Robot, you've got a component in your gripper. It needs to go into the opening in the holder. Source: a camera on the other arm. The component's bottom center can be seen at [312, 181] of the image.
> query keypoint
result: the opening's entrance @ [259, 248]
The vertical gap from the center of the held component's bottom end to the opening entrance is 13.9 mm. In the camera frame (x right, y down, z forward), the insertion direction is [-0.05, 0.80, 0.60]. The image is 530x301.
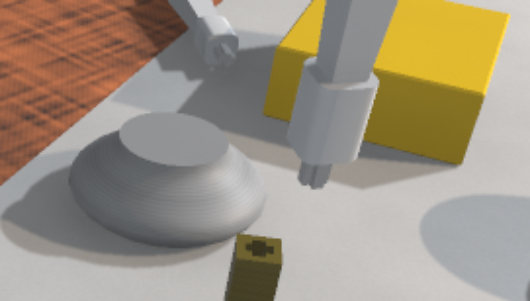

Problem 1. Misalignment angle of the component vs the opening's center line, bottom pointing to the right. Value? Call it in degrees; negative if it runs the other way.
-1
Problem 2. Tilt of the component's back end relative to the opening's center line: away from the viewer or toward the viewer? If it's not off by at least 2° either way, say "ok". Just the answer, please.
Toward
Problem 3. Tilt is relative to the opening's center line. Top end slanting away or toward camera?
toward
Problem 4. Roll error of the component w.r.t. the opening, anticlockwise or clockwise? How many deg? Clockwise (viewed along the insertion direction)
Hard to tell from this view: somewhere between 17° anticlockwise and 49° anticlockwise. A closer look or another angle would help.
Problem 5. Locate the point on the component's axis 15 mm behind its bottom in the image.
[334, 98]
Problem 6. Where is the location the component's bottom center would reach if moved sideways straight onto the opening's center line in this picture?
[275, 175]
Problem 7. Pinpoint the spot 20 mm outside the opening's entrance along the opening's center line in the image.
[282, 141]
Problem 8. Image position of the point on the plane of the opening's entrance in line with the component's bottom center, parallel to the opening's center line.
[294, 254]
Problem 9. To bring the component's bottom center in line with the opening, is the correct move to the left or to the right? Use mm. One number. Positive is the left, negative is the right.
5.7
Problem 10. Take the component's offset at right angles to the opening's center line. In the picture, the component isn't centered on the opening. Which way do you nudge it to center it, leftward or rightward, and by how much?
Leftward, 5.7 mm
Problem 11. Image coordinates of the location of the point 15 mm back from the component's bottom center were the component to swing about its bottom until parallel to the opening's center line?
[333, 93]
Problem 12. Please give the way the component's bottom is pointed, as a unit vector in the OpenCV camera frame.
[-0.04, 0.75, 0.67]
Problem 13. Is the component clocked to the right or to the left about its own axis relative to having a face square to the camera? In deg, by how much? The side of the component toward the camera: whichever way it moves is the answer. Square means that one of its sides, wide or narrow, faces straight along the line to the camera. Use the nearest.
Unclear from this view: probably between 19° right and 51° right. I'd look again from closer, or from another side.
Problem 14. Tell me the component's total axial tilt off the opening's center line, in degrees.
5
